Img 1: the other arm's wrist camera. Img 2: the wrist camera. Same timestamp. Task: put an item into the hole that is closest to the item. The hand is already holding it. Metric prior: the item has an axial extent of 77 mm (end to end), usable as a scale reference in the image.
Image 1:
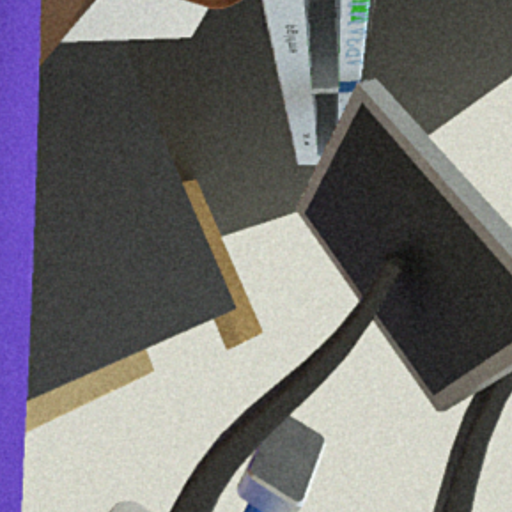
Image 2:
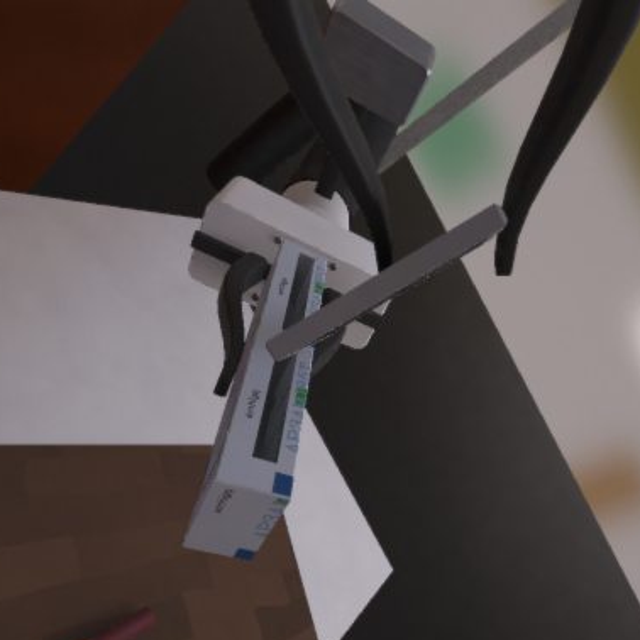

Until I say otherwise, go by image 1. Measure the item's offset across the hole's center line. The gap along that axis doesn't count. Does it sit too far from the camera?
No.
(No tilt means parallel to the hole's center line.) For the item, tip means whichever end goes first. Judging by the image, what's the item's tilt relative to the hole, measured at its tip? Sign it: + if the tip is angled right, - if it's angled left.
-32.1°
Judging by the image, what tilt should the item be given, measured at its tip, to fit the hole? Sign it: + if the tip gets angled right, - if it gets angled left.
32.1°
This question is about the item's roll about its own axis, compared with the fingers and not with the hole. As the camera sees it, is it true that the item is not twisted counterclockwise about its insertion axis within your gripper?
Yes
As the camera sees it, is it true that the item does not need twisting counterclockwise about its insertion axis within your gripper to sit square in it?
No
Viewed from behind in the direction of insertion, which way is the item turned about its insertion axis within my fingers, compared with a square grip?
Clockwise
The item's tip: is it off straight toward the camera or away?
Away, by 11.1°.
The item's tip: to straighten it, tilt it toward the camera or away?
Toward, by 11.1°.
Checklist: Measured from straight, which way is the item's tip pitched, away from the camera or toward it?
The tip is pitched 11.1° away from the camera.
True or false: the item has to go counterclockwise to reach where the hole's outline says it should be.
True.
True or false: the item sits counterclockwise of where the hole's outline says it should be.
False.
